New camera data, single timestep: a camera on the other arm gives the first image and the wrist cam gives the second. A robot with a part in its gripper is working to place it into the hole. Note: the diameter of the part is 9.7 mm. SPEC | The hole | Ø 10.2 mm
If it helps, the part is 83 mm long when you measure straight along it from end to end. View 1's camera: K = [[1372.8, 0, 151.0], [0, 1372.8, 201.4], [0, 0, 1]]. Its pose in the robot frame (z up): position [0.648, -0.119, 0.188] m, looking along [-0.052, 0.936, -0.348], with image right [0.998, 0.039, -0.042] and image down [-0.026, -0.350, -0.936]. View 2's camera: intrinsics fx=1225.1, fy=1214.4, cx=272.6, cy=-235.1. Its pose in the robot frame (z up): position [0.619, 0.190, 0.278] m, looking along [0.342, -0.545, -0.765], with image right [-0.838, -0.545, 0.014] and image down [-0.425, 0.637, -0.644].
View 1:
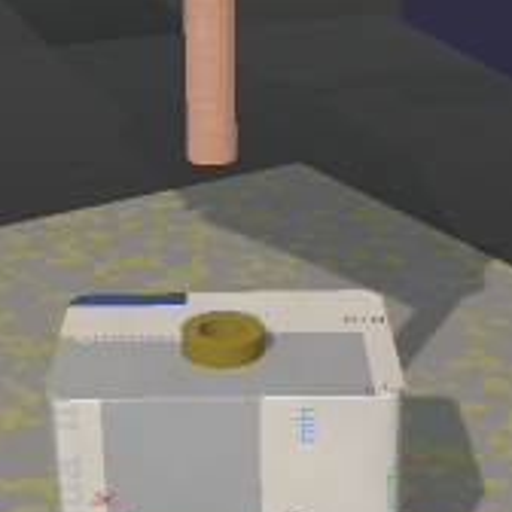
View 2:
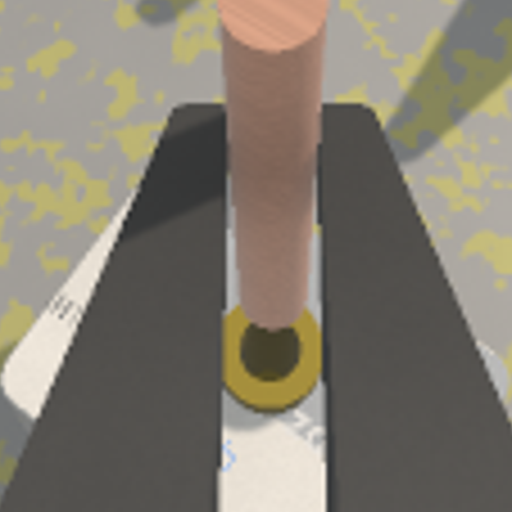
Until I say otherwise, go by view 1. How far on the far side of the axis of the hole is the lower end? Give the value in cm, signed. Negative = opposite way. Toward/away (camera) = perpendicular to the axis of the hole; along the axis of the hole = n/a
0.20
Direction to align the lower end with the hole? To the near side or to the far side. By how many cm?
Near side, 0.20 cm
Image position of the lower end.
[211, 157]
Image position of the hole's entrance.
[222, 328]
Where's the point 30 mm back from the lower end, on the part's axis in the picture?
[209, 11]
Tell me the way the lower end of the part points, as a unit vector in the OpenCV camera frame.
[0.03, 0.94, 0.34]
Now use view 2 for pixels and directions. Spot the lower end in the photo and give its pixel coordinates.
[273, 293]
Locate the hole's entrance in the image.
[270, 348]
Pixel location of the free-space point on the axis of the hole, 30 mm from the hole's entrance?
[272, 291]
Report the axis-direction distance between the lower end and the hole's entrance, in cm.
3.73 cm
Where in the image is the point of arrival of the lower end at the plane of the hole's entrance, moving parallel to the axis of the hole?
[269, 363]
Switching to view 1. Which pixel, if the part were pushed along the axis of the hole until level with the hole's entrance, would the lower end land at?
[216, 324]
